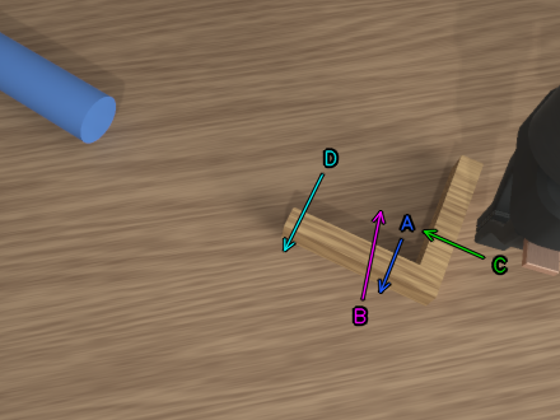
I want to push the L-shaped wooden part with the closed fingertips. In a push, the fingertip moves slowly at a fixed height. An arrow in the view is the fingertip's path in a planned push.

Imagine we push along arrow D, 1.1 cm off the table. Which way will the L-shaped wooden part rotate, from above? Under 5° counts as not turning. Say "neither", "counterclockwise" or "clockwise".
counterclockwise
